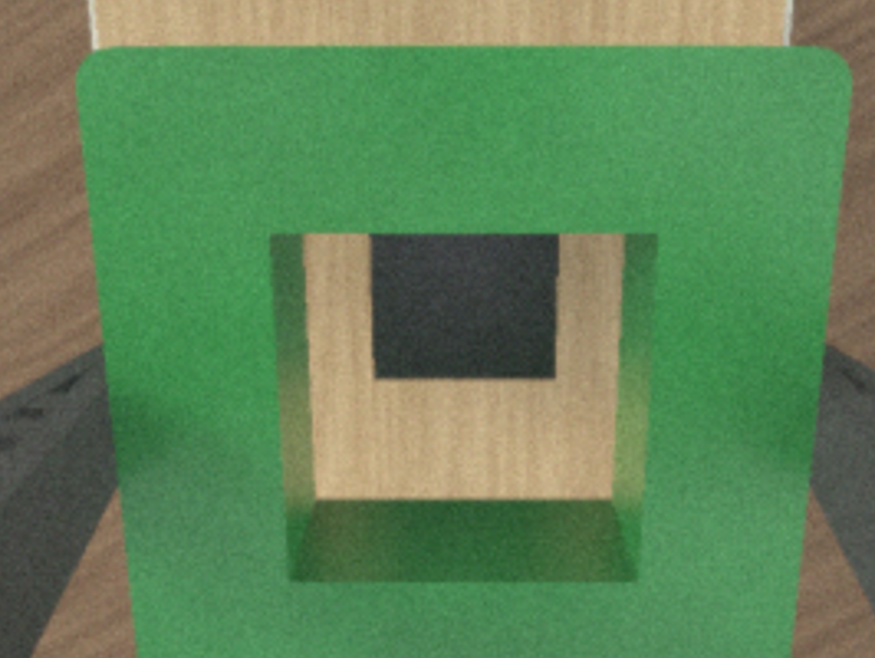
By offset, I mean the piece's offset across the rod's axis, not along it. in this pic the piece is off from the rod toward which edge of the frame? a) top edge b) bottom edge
b
